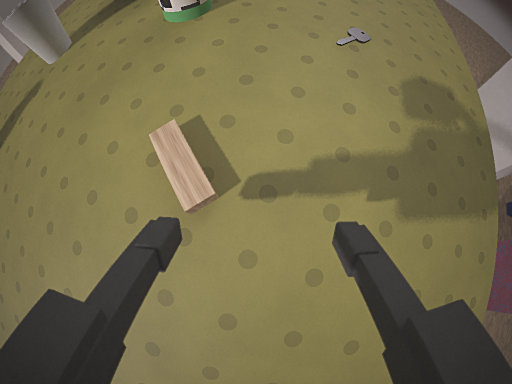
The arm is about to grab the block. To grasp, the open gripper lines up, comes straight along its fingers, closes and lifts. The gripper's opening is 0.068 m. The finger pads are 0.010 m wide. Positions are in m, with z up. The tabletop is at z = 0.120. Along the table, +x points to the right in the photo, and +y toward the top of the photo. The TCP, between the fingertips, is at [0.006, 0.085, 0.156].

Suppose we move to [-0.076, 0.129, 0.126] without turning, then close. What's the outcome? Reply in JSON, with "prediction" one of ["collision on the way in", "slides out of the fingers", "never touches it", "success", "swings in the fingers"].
{"prediction": "collision on the way in"}

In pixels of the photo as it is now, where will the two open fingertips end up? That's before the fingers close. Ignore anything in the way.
[99, 166] and [181, 164]

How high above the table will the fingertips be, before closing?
0.006 m
